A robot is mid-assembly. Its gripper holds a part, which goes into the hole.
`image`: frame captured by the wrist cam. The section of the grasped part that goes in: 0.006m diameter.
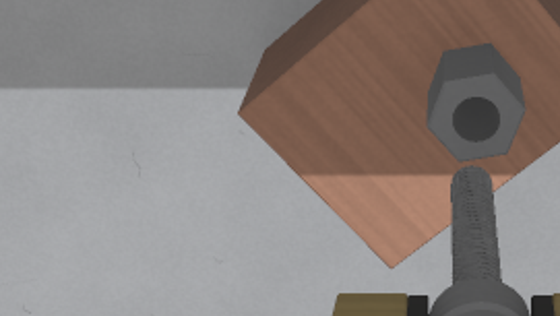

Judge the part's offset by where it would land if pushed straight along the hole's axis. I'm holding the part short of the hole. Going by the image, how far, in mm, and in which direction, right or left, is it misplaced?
1.2 mm, left
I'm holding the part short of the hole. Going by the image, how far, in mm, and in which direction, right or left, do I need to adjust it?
1.2 mm, right
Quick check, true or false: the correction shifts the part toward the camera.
True
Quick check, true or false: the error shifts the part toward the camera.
False
